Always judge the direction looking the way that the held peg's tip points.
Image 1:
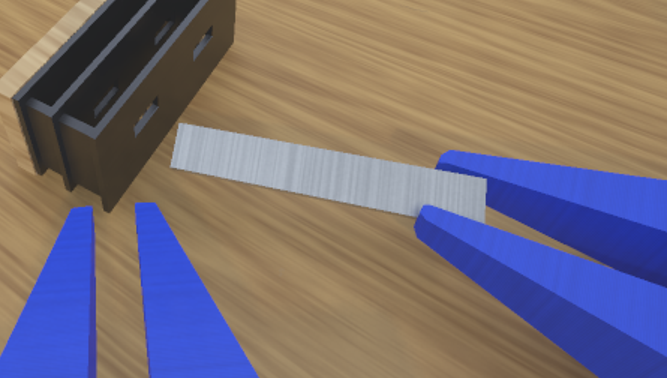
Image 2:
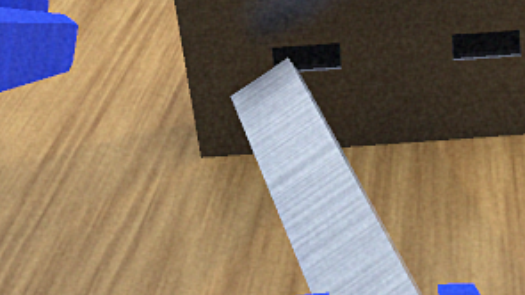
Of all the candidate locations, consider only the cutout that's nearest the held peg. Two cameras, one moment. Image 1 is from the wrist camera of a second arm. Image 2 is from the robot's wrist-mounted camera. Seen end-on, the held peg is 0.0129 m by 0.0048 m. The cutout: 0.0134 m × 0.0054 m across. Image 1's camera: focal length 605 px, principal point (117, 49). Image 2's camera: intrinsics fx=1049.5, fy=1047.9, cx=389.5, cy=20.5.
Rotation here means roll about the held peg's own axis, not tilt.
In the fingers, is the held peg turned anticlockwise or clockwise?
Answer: anticlockwise
